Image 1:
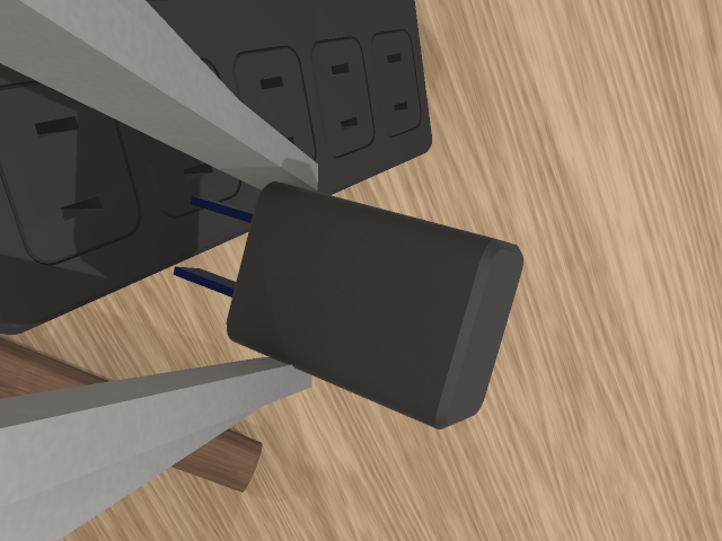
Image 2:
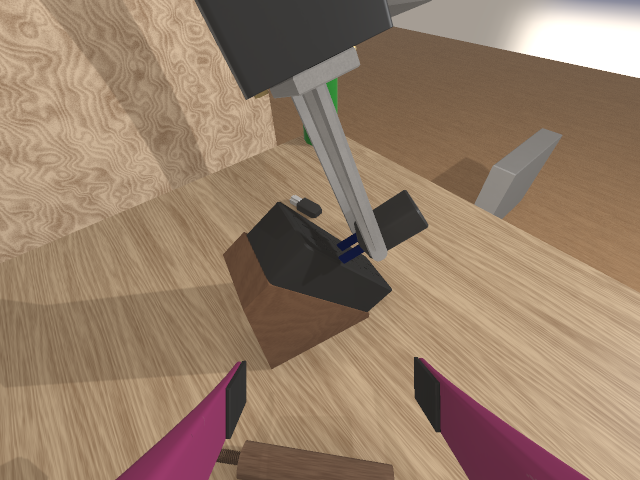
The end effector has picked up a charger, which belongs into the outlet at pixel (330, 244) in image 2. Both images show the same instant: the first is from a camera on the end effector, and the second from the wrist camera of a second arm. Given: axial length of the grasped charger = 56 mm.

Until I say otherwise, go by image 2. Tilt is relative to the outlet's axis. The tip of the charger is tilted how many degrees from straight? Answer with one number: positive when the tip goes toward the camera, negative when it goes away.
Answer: -8°
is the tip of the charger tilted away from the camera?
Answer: yes
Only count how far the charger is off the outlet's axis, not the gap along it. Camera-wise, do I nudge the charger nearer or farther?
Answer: farther
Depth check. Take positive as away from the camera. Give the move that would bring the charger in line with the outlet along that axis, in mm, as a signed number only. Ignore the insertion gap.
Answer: +16
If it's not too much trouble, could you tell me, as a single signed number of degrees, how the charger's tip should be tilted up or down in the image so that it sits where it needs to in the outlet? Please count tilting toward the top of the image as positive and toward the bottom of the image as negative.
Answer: -11°
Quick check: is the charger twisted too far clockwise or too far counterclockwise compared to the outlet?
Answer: clockwise
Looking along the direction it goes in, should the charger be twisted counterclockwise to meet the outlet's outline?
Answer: Yes.
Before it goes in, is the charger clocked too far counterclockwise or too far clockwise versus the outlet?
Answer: clockwise
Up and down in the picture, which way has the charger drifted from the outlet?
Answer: Down
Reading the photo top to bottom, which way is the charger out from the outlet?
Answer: Toward the bottom
